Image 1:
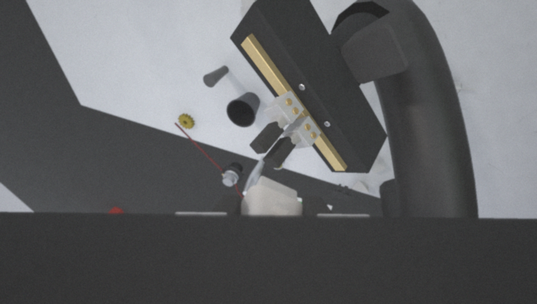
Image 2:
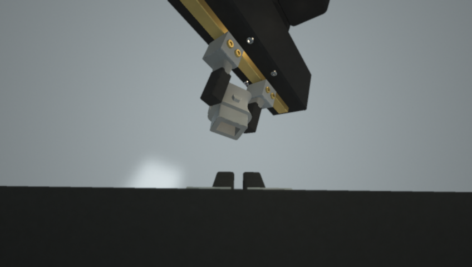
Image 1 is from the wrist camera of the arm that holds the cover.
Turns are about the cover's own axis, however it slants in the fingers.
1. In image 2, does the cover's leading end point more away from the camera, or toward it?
toward
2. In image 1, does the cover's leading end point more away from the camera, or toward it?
away
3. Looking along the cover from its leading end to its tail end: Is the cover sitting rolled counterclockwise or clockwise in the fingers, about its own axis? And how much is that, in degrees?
counterclockwise, 25°
